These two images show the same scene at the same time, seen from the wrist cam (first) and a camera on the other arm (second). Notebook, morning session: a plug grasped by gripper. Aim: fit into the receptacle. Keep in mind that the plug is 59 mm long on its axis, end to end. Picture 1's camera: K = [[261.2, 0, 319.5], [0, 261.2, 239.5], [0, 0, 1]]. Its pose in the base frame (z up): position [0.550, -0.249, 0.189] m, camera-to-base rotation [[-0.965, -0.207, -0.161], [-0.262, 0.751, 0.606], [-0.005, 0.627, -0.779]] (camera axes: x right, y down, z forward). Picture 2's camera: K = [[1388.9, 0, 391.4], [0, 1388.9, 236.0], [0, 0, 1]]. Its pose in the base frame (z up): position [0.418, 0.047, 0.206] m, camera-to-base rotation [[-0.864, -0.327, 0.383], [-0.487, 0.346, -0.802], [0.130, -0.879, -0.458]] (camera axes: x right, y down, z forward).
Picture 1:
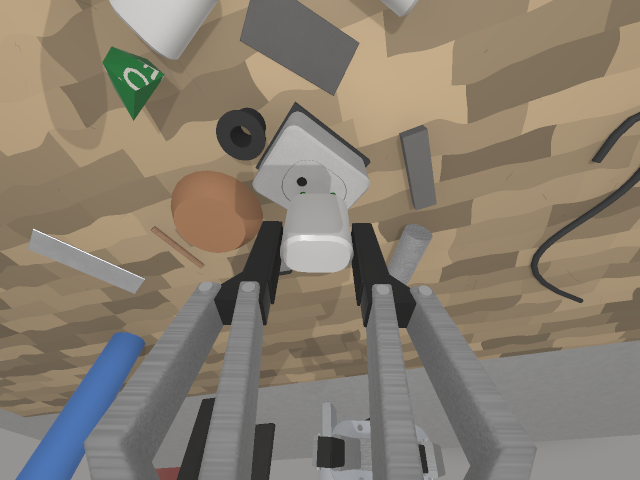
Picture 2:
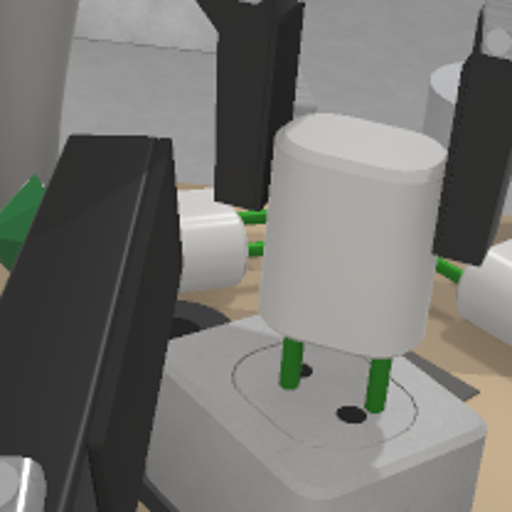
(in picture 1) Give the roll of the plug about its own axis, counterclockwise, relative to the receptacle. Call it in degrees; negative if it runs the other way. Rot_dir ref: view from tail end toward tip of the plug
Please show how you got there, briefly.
Across its tip, its midline runs from (299, 194) to (336, 195)
Matched to the receptacle, that would run from (302, 185) to (332, 204)
So it's rolled about 35° counterclockwise
=> 35
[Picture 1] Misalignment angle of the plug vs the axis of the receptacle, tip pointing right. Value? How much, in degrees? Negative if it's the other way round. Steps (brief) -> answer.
Tip at (317, 194)
50 mm back along its center line: (316, 244)
If it were straight, that would be at (316, 244)
The difference has a component of 0.0 px left
At about 2.03 px/mm, that's 0.0 / 2.03 = 0.0 mm
Its tail end leans asin(0.0 / 50) = 0° that way
=> 0
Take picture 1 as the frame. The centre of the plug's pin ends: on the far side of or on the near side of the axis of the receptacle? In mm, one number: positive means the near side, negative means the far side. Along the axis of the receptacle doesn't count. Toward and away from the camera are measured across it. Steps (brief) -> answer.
Picture 1: tip at (317, 194), receptacle at (314, 190)
Picture 2: tip at (331, 397), receptacle at (324, 391)
Let g be the gap along the axis, d the offset away from picture 1's camera, and s the offset to the right in picture 1
s ≈ 2.4 mm
In picture 1 it looks 2.9 mm out along the axis: 0.47 g + 0.88 d - 0.01 s = 2.9
In picture 2 it looks -1.0 mm out along the axis: 0.83 g - 0.54 d - 0.14 s = -1.0
Solving: g = 1.0 mm, d = 2.8 mm
=> -2.8
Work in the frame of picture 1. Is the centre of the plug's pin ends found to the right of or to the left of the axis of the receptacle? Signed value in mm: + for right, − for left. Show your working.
Tip at (317, 194), receptacle at (314, 190)
Gap along the axis ≈ 1.0 mm
Pushed straight in, it lands at (317, 193)
Its miss has a component of 3.8 px right
Scale that way ≈ 1.56 px/mm
Offset = 3.8 / 1.56 = 2.4 mm
=> 2.4
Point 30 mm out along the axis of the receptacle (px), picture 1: (313, 216)
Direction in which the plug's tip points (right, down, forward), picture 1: [0.00, -0.63, 0.78]
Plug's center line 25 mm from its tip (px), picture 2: (344, 295)
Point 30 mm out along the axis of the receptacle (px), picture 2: (340, 269)
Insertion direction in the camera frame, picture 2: [-0.13, 0.88, 0.46]
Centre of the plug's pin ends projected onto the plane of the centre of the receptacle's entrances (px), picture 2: (330, 401)
